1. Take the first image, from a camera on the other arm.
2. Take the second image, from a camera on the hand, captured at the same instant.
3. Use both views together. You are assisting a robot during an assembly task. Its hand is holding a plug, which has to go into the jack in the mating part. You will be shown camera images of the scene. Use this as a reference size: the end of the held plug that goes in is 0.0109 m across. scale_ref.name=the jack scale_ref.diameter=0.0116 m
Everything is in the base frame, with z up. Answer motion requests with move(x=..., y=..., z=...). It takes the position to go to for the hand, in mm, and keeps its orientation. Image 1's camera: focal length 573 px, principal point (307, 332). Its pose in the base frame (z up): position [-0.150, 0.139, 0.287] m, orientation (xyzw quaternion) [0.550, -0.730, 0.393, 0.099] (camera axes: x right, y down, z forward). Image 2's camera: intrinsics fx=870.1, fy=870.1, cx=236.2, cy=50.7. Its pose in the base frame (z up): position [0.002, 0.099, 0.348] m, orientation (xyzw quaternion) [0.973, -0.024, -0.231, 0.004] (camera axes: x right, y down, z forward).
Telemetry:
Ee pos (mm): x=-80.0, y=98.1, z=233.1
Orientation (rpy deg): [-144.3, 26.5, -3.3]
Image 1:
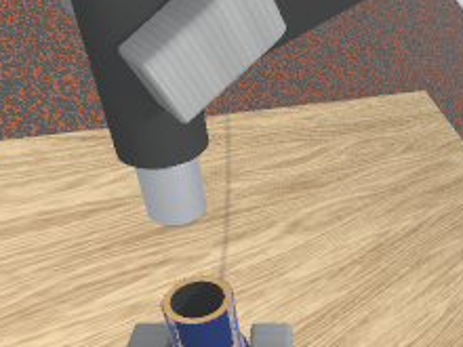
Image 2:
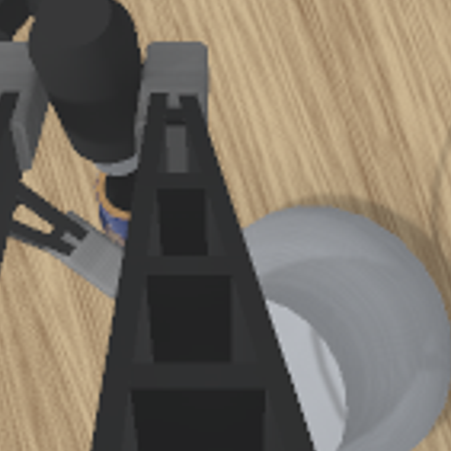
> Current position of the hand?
x=-80.0, y=98.1, z=233.1
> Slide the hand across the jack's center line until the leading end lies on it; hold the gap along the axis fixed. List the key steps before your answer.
Now at x=-80.0, y=98.1, z=233.1
Move by x=0.0, y=0.2, z=-0.1
x: -80.0 + 0.0 = -80.0
y: 98.1 + 0.2 = 98.3
z: 233.1 - 0.1 = 233.0
So: move(x=-80.0, y=98.3, z=233.0)
